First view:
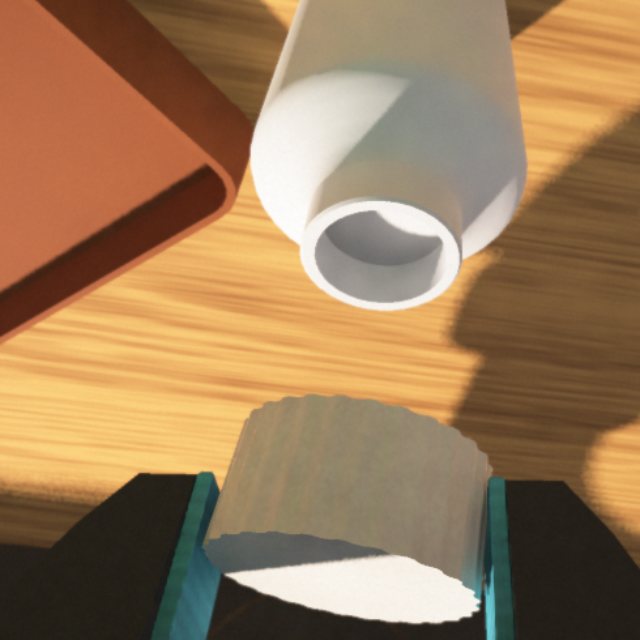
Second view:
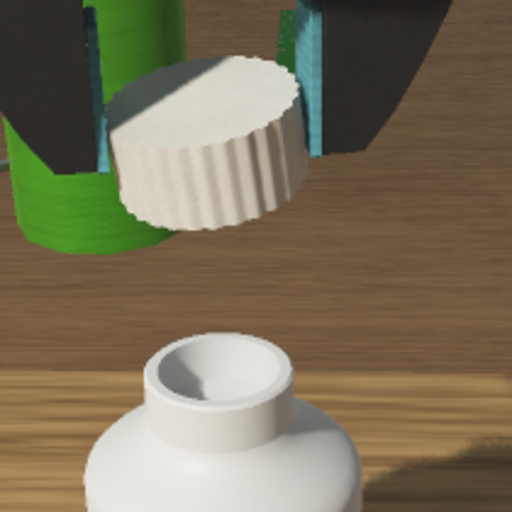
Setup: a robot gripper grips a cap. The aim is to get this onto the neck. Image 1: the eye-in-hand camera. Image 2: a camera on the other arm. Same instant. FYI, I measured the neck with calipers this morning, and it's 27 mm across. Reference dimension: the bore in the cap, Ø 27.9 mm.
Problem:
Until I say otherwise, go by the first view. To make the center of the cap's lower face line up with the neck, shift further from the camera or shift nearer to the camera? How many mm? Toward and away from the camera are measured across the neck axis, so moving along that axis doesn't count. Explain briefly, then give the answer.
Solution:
The first view: leading end at [366, 454], neck at [381, 259]
The second view: leading end at [213, 178], neck at [218, 368]
Let g be the gap along the axis, d the offset away from the first view's camera, and s the offset to the right in the first view
s ≈ 0.6 mm
In the first view it looks 24.5 mm out along the axis: 0.73 g + 0.69 d = 24.5
In the second view it looks 31.6 mm out along the axis: 0.86 g - 0.51 d - 0.01 s = 31.6
Solving: g = 35.5 mm, d = -2.1 mm
=> further, 2.1 mm
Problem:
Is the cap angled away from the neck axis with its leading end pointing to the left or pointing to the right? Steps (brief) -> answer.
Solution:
Leading end at [366, 454]
10 mm back along its center line: [348, 539]
If it were straight, that would be at [359, 536]
The difference has a component of 10.2 px to the left
At about 8.65 px/mm, that's 10.2 / 8.65 = 1.2 mm
Its tail end leans asin(1.2 / 10) = 7° that way, so its leading end points to the right
=> right
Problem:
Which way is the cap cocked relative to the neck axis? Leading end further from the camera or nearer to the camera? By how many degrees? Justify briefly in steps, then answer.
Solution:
Leading end at [366, 454]
10 mm back along its center line: [348, 539]
If it were straight, that would be at [359, 536]
The difference has a component of 5.3 px further from the camera
At about 3.87 px/mm, that's 5.3 / 3.87 = 1.4 mm
Its tail end leans asin(1.4 / 10) = 8° that way, so its leading end points nearer to the camera
=> nearer, 8 degrees
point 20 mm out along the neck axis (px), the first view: [371, 360]
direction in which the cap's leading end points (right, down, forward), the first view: [0.15, -0.72, 0.68]
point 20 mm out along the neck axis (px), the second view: [214, 268]
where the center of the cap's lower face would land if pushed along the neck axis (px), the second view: [221, 362]
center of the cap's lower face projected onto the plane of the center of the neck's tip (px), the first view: [385, 251]
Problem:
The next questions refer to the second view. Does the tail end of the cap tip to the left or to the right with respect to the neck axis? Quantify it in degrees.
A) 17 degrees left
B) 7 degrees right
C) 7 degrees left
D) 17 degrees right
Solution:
C
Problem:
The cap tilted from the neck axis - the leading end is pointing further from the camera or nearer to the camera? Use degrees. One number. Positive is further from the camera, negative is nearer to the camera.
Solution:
8
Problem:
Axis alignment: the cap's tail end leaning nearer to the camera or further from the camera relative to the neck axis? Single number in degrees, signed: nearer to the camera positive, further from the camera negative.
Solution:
8
